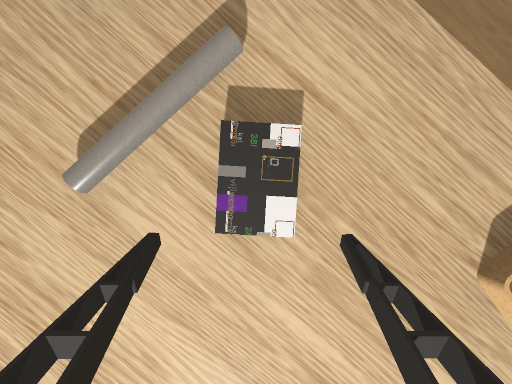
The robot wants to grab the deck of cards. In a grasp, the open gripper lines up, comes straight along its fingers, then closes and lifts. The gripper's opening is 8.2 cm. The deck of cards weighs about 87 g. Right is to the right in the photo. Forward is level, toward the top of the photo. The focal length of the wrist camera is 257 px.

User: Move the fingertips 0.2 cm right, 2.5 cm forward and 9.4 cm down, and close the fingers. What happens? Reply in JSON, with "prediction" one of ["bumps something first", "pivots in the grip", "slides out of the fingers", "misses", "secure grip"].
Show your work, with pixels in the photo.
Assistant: Open fingertips: [203, 182] and [304, 183]
Their height above the table: 1.6 cm
Way in: clear.
The fingers overlap it by 0.4 cm from their tips.
Width at the pads: 6.4 cm
Once gripped, the pads press on it head-on.
Weight: about 87 g
Center of mass: [257, 179]
The pads can hold that.
Answer: {"prediction": "secure grip"}

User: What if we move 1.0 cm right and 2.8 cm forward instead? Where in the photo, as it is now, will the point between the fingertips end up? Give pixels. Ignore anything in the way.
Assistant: [272, 176]
